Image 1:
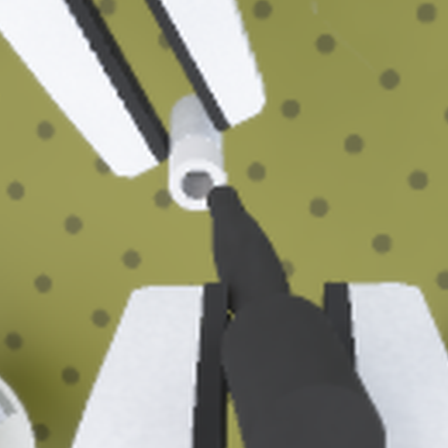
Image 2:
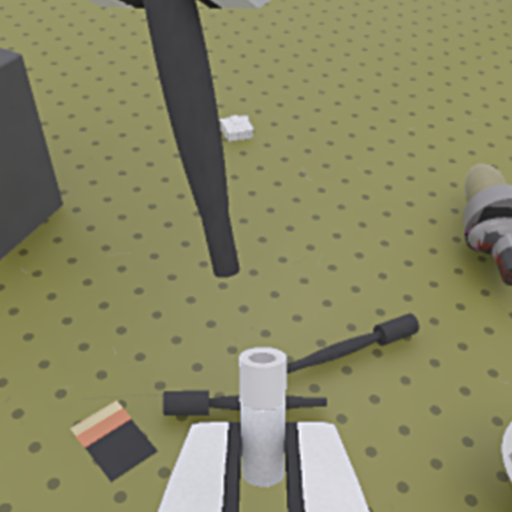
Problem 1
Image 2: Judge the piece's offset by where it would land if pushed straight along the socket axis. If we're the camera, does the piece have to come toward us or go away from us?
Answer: away from us
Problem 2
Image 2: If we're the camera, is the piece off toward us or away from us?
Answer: toward us
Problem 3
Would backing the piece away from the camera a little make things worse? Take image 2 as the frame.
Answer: No
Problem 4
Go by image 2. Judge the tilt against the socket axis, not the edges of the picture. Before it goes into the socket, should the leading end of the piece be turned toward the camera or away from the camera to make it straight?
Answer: toward
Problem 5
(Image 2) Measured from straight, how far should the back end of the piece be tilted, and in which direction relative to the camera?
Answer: 8°, away from the camera
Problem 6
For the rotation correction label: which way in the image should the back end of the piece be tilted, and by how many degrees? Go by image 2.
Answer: Right, 9°
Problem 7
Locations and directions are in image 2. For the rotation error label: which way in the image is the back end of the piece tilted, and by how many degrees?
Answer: Left, 9°
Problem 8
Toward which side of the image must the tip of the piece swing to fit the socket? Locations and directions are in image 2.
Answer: Left
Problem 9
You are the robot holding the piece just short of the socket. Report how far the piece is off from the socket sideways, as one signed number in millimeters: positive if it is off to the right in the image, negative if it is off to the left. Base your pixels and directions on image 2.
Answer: -5.3 mm
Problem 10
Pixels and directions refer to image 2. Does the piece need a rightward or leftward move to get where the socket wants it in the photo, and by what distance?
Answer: Rightward, 5.3 mm
